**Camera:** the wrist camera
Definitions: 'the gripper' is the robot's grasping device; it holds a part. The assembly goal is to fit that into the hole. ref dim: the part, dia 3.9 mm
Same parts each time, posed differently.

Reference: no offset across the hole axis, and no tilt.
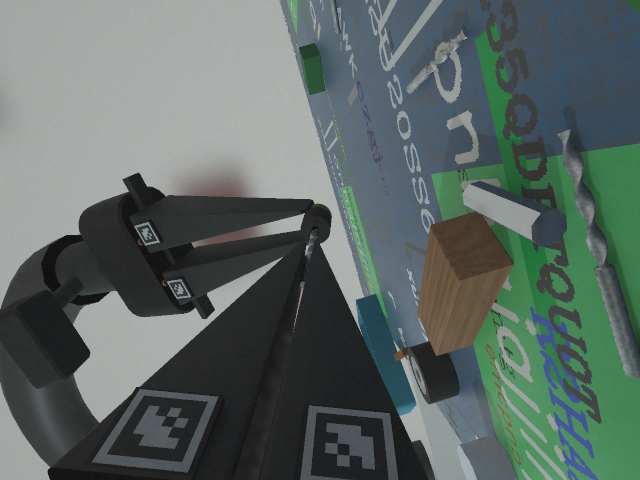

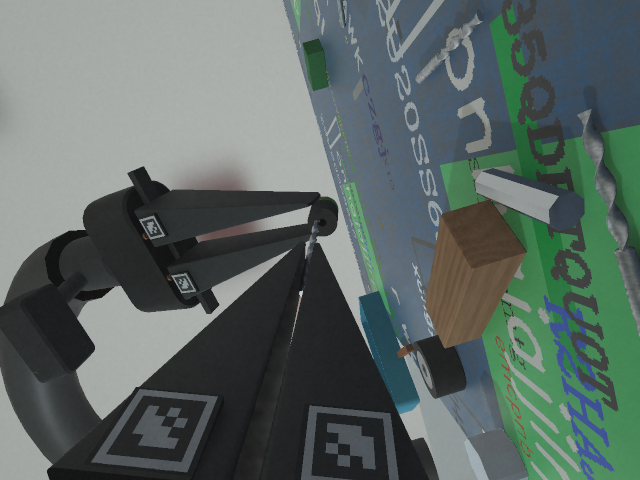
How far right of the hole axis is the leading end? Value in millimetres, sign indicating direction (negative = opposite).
-2.9
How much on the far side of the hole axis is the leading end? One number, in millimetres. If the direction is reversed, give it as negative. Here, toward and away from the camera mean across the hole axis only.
-1.1
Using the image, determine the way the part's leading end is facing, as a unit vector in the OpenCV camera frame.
[0.09, -0.54, 0.83]

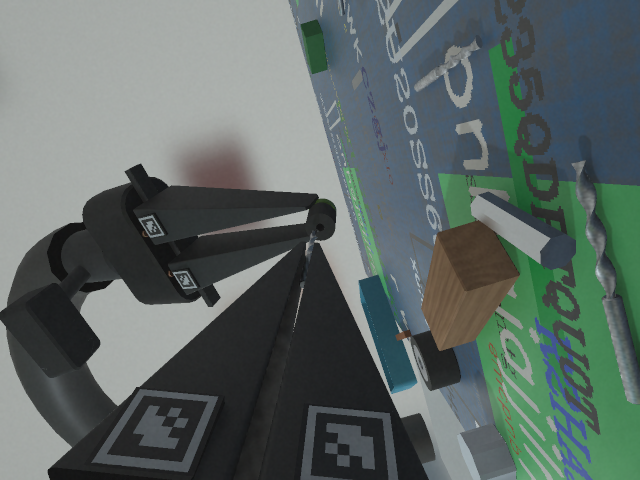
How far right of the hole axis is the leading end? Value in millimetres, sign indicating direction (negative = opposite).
-2.4
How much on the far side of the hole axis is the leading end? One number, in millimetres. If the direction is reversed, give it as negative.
1.9
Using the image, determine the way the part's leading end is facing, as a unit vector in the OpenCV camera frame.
[0.07, -0.39, 0.92]

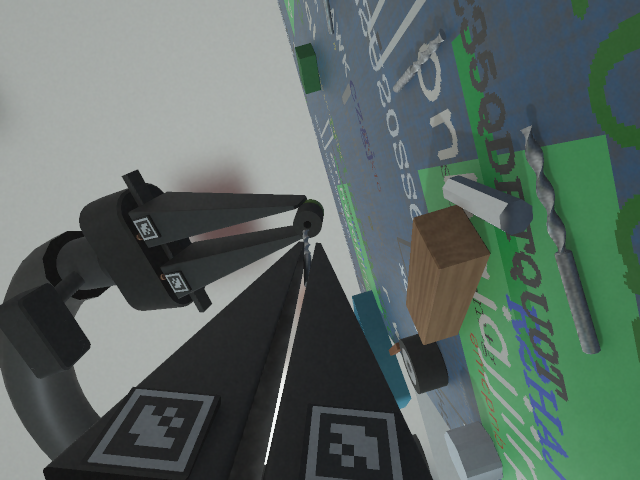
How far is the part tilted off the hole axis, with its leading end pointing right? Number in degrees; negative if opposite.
-6.6
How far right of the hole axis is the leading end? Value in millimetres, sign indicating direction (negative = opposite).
0.0
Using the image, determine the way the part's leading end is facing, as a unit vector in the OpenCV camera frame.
[-0.05, -0.39, 0.92]

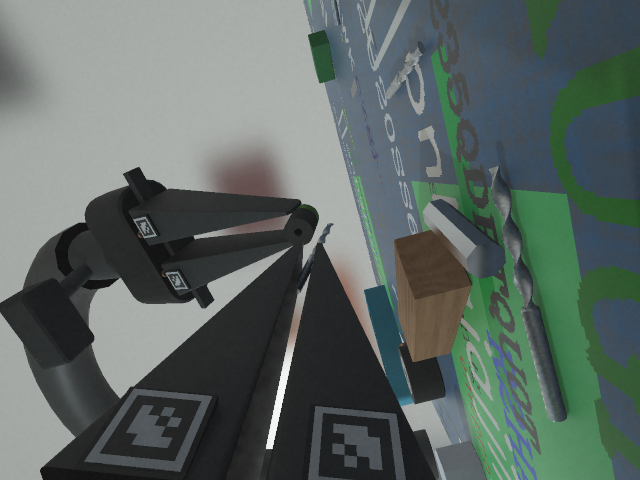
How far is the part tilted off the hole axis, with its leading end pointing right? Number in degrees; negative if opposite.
5.0
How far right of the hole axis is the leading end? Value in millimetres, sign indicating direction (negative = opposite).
14.5
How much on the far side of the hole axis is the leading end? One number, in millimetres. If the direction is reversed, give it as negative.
-11.4
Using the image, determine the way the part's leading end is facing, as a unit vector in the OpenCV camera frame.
[0.26, -0.50, 0.83]

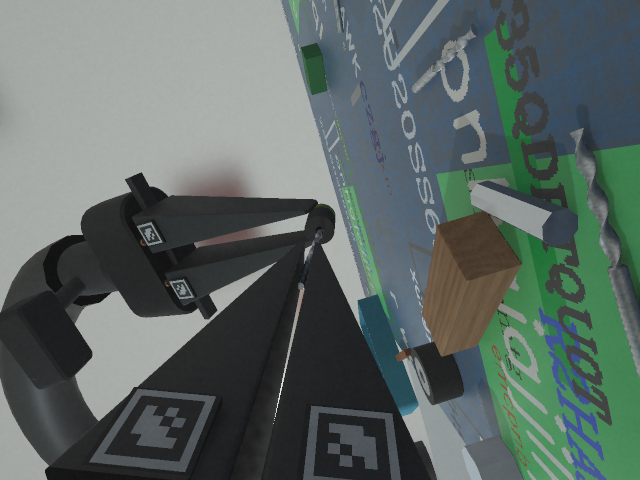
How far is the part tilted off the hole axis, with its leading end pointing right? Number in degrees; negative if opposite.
4.5
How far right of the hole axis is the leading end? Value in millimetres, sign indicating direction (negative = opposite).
1.1
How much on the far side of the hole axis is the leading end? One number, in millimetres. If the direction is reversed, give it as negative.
-0.6
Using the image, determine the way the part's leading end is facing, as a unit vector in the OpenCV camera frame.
[0.15, -0.41, 0.90]

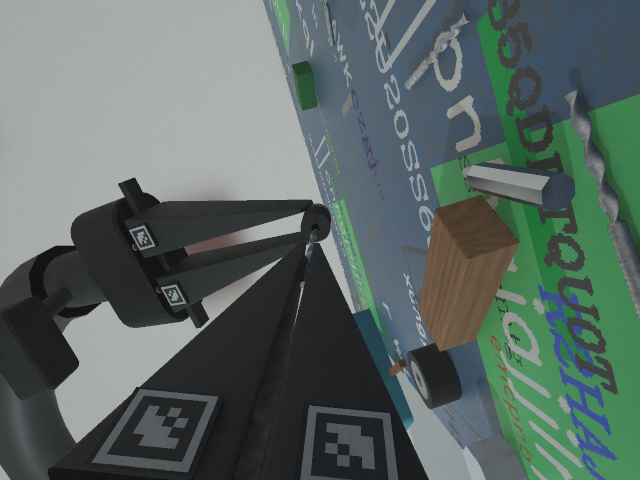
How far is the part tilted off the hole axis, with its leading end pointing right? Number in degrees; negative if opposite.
1.4
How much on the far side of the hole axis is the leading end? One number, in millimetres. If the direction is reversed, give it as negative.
1.5
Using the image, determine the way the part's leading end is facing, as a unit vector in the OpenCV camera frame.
[0.07, -0.39, 0.92]

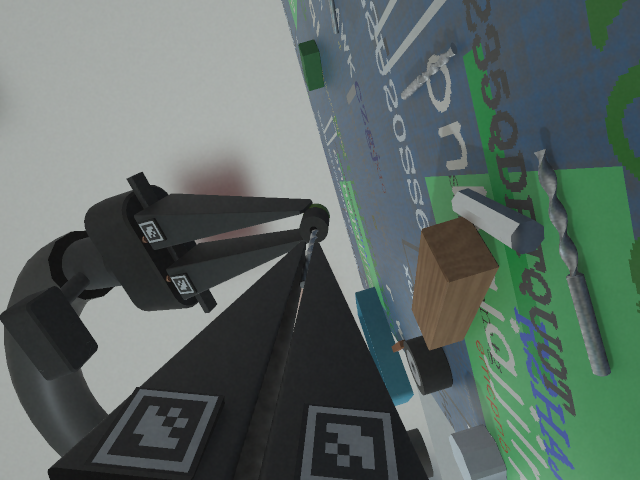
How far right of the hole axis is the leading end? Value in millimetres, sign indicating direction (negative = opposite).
0.9
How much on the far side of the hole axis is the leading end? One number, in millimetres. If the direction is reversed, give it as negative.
-3.2
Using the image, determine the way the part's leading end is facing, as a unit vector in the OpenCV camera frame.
[0.07, -0.39, 0.92]
